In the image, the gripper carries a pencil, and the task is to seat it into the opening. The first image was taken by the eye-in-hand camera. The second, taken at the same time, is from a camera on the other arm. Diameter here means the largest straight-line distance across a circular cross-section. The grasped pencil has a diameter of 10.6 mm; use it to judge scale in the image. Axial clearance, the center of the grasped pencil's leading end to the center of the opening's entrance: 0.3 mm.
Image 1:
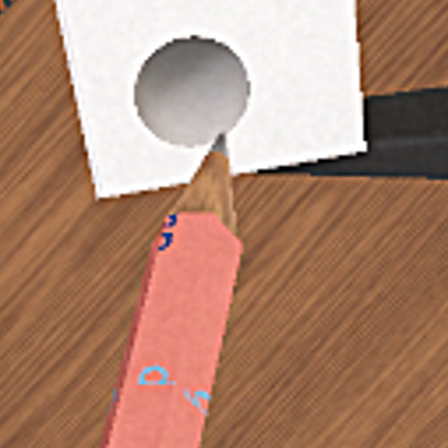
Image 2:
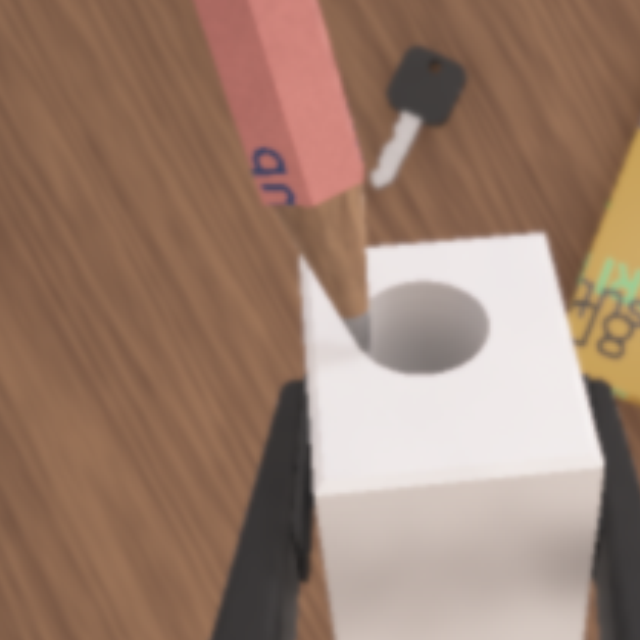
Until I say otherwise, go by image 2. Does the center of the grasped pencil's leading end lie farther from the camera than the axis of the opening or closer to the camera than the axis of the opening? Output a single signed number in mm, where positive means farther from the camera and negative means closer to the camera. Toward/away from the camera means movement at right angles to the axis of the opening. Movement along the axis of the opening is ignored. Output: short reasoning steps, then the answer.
Image 2: leading end at [365, 349], opening at [422, 326]
Image 1: leading end at [222, 136], opening at [191, 93]
Let g be the gap along the axis, d the offset away from image 2's camera, and s the offset to the right in image 2
s ≈ -5.8 mm
In image 2 it looks -2.1 mm out along the axis: 0.72 g + 0.7 d + 0.02 s = -2.1
In image 1 it looks 3.2 mm across the axis (right is positive): -1.0 d = 3.2
Solving: g = 0.4 mm, d = -3.2 mm
Answer: -3.2

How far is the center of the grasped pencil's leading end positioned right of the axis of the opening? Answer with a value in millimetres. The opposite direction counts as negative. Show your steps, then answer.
Leading end at [365, 349], opening at [422, 326]
Gap along the axis ≈ 0.3 mm
Pushed straight in, it lands at [366, 351]
Its miss has a component of 57.7 px left
Scale that way ≈ 10.02 px/mm
Offset = 57.7 / 10.02 = 5.8 mm
Answer: -5.8

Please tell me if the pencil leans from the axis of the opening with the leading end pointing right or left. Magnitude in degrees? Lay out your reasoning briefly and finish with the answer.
Leading end at [365, 349]
30 mm back along its center line: [275, 60]
If it were straight, that would be at [344, 90]
The difference has a component of 70.0 px left
At about 12.0 px/mm, that's 70.0 / 12.0 = 5.8 mm
Its back end leans asin(5.8 / 30) = 11° that way, so its leading end points right
Answer: 11 degrees right

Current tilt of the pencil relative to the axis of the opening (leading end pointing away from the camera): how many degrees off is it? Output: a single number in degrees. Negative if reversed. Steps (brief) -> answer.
If it were straight, the pencil would be seen about 45° from end-on
It's seen about 60° from end-on
Its back end leans 60 - 45 = 15° farther from the camera, so its leading end points closer to the camera
Answer: -15

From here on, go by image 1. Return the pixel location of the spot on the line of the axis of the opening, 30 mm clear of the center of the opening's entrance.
[205, 227]

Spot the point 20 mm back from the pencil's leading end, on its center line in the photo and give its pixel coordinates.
[194, 254]

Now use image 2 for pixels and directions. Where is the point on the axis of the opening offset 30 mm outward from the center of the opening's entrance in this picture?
[412, 68]

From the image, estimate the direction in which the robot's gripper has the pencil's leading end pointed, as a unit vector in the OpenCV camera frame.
[0.21, 0.80, 0.56]

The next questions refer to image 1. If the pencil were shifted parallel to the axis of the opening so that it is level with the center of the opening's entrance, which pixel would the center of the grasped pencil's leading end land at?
[222, 134]
